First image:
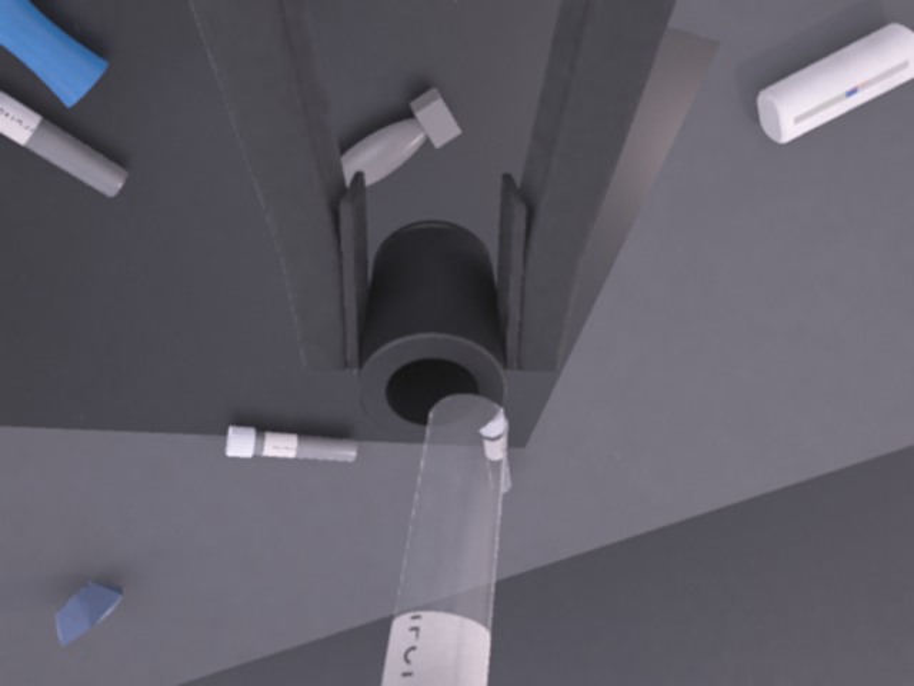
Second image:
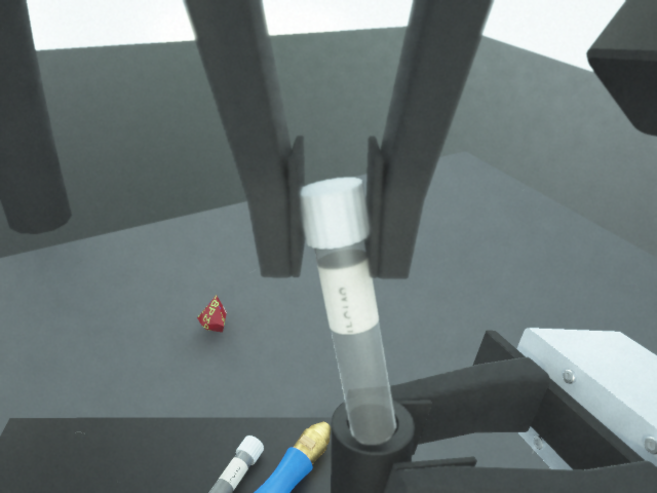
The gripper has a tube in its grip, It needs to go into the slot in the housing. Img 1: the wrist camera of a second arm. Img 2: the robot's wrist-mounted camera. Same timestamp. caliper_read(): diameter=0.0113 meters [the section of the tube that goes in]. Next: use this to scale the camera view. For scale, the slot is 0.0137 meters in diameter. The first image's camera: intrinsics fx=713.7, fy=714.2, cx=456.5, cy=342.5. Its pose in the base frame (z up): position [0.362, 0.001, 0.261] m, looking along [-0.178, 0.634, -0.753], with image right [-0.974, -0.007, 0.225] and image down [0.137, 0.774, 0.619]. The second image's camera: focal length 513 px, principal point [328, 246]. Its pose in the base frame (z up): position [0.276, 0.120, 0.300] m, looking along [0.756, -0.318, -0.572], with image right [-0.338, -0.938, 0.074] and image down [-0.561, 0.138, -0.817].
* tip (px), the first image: [469, 416]
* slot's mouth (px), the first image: [432, 393]
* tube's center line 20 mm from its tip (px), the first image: [452, 544]
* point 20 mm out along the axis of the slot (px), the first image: [431, 505]
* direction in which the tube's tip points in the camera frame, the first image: [0.12, -0.73, 0.67]
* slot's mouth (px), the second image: [372, 421]
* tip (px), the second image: [373, 430]
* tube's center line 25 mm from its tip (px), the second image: [358, 343]
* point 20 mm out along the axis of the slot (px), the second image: [375, 358]
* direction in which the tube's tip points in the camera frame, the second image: [0.18, 0.93, 0.33]
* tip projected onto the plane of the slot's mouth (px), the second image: [373, 438]
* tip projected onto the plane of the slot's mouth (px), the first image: [468, 404]
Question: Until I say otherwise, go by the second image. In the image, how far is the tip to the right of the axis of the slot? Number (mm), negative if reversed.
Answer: 0.4
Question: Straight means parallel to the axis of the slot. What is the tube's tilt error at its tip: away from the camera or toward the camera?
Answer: The tip is off by 3.4° toward the camera.
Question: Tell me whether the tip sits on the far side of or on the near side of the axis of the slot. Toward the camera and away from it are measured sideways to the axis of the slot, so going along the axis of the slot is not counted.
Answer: near side
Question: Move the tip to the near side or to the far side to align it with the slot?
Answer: far side
